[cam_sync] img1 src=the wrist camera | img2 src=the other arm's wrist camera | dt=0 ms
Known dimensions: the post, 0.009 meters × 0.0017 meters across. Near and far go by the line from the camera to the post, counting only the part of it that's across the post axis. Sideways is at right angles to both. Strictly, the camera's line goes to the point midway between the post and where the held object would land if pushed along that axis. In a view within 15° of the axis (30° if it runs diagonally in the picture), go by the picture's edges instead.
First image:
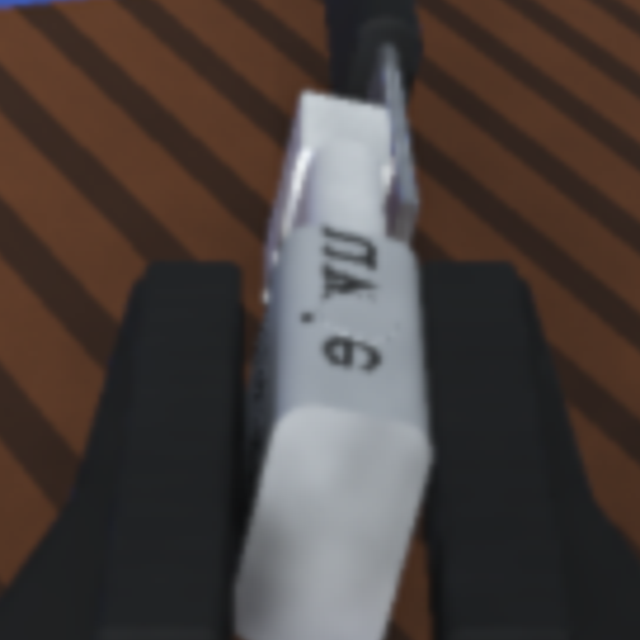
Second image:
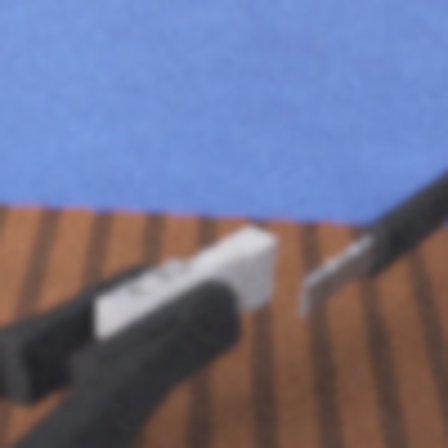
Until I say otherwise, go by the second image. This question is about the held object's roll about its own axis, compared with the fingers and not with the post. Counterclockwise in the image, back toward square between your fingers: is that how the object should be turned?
Yes

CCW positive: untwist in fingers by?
+13°

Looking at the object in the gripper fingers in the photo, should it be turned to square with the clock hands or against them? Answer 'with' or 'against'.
against

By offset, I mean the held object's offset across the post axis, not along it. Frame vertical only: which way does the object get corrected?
Toward the bottom

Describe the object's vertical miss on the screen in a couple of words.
Too far up
